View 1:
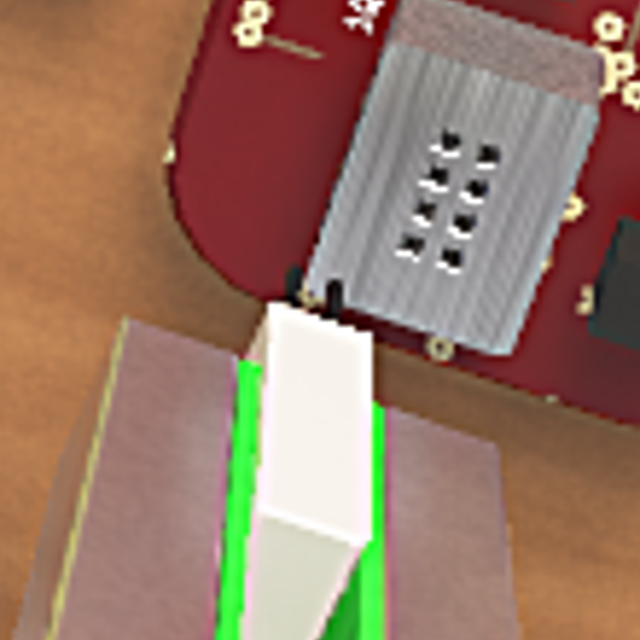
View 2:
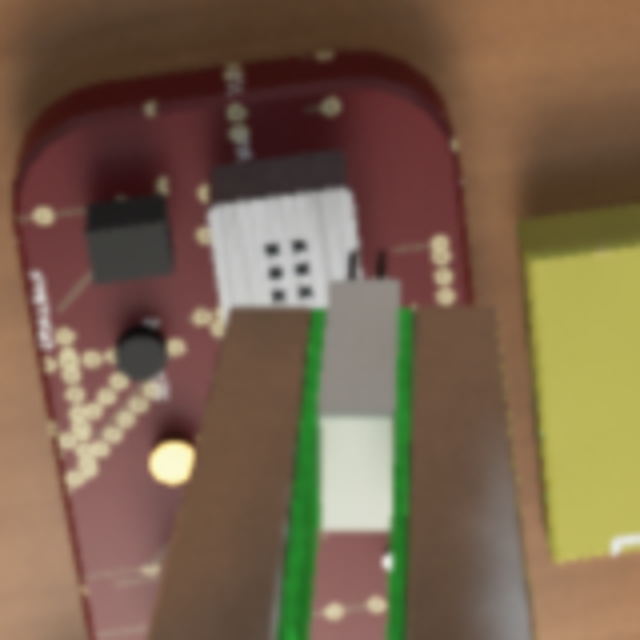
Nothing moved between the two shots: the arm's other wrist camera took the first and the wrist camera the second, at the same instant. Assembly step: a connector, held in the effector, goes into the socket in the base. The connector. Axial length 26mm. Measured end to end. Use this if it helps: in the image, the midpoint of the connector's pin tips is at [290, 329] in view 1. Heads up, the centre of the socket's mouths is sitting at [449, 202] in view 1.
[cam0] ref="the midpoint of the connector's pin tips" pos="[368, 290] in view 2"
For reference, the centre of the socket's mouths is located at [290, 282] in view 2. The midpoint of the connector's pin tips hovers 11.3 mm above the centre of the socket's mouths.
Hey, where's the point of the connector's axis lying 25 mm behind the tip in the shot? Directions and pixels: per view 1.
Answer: [274, 597]

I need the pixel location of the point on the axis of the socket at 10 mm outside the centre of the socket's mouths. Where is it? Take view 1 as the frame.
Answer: [432, 286]

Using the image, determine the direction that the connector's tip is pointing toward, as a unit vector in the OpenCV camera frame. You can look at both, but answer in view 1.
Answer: [0.00, -0.36, 0.93]

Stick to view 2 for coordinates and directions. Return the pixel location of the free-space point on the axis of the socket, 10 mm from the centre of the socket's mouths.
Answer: [295, 341]

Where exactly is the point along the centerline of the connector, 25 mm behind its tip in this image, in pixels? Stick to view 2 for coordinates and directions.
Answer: [357, 466]

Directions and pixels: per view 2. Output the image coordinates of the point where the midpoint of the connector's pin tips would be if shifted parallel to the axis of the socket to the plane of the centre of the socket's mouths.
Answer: [358, 226]

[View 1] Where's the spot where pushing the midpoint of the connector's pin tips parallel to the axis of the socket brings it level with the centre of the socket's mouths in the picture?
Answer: [317, 233]

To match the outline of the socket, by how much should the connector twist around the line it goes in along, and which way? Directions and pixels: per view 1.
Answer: Anticlockwise, 5°.

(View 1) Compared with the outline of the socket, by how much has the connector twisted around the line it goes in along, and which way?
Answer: Clockwise, 5°.

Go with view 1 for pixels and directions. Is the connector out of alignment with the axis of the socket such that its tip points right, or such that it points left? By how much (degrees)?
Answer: Left, 7 deg

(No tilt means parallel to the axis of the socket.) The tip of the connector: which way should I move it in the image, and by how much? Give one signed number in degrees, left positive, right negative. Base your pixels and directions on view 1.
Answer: -7°

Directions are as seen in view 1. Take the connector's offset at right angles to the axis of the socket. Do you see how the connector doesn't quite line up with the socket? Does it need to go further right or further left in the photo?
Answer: It needs to go further right.

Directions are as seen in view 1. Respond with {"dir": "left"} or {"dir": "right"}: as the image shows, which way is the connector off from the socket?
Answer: {"dir": "left"}

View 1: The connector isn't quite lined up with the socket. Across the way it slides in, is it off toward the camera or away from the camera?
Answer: away

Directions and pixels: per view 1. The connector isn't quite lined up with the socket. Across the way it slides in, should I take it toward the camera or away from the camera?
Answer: toward

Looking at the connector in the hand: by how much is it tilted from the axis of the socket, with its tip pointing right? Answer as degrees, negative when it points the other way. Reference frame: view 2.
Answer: 7

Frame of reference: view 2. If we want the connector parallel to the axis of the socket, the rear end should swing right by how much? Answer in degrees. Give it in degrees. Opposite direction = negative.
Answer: 7
